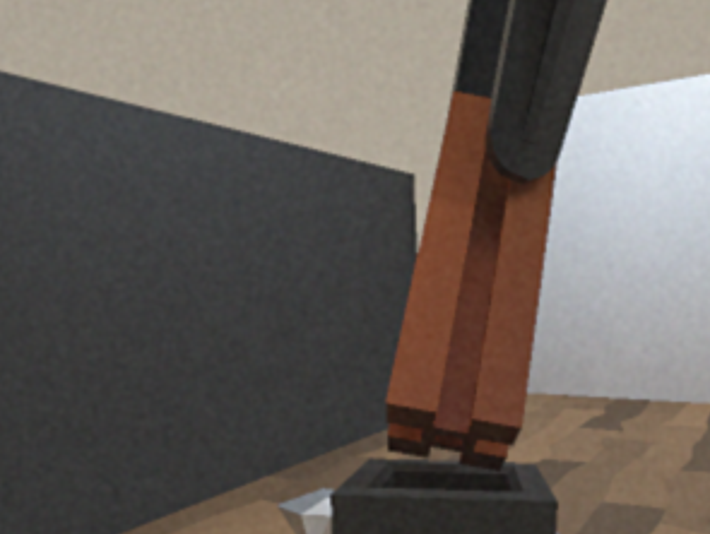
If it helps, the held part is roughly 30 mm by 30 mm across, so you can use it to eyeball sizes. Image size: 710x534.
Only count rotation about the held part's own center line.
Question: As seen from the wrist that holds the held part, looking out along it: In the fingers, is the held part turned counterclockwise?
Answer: no
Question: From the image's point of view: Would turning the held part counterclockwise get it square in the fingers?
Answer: no
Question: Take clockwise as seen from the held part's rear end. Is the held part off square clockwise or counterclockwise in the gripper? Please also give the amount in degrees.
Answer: clockwise, 19 degrees
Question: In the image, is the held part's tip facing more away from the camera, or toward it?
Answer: toward
